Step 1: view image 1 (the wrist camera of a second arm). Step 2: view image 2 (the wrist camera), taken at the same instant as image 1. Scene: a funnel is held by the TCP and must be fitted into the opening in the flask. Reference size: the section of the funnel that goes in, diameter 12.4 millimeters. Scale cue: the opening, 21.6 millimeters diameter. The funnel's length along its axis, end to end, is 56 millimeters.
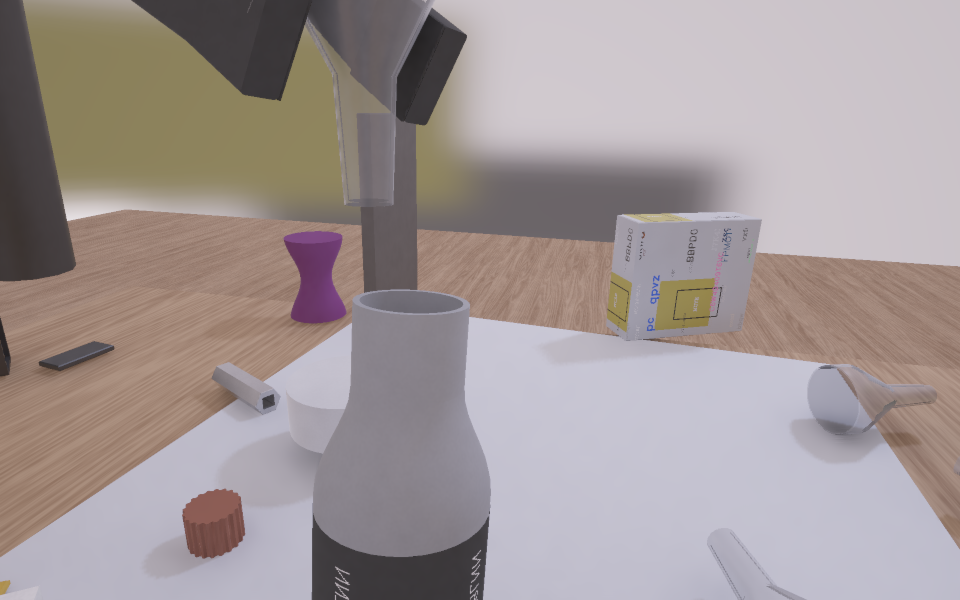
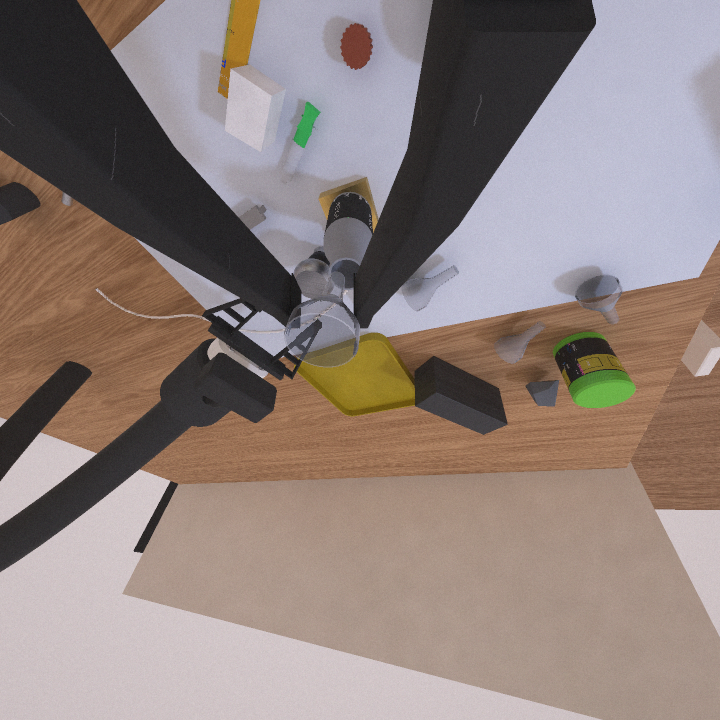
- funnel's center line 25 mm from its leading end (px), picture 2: (331, 303)

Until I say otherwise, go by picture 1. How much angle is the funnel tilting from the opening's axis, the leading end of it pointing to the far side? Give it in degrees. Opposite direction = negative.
3

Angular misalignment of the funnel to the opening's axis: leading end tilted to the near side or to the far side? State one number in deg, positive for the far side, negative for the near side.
3
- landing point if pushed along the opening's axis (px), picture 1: (366, 296)
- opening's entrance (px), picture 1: (411, 301)
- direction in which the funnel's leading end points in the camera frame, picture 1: [-0.02, 0.97, 0.26]
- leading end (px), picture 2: (337, 278)
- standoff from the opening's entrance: 19 mm

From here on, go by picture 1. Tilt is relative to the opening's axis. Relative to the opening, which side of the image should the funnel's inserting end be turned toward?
Left

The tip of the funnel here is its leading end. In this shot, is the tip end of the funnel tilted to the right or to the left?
It's tilted to the right.
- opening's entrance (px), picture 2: (346, 274)
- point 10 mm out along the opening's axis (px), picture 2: (346, 282)
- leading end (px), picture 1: (369, 204)

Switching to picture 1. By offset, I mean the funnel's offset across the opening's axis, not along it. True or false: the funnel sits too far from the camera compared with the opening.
True

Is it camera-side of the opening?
No.
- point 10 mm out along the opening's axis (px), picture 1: (413, 253)
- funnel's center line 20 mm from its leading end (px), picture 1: (365, 101)
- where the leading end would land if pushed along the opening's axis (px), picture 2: (338, 262)

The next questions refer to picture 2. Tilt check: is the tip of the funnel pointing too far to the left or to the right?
right

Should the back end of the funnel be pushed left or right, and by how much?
Right, 4°
